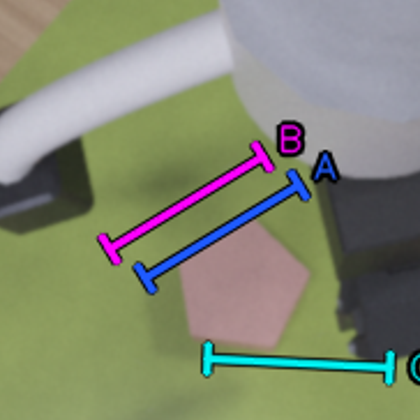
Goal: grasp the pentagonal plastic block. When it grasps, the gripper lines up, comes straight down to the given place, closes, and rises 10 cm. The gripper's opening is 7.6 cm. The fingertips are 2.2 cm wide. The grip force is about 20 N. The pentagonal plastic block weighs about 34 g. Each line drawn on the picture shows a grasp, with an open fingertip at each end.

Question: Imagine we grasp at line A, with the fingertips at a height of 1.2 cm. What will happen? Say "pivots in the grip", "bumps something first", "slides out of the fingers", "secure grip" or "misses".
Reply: secure grip
